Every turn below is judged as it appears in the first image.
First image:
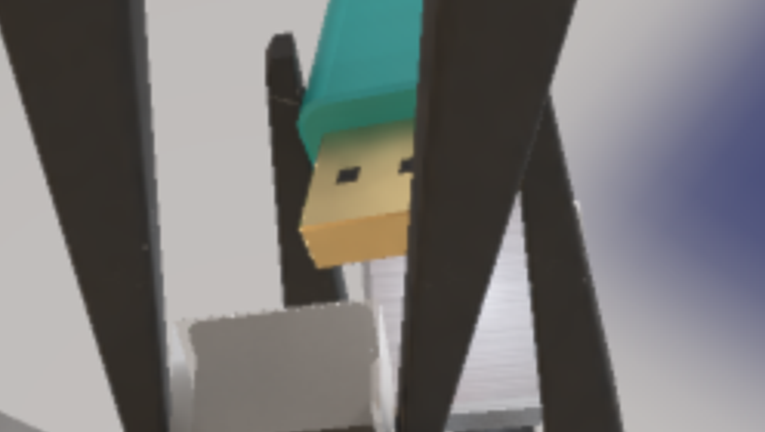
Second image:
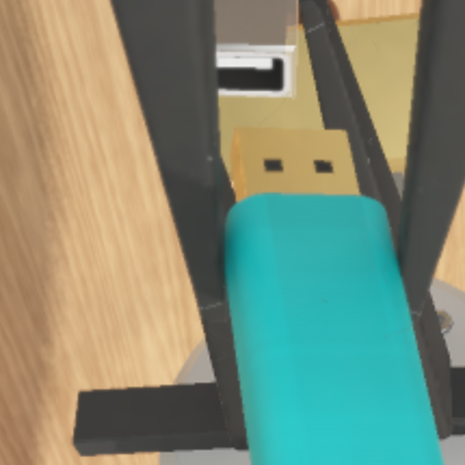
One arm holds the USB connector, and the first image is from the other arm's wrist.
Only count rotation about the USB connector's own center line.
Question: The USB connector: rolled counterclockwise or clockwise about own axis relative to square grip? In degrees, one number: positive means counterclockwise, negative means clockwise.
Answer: 10
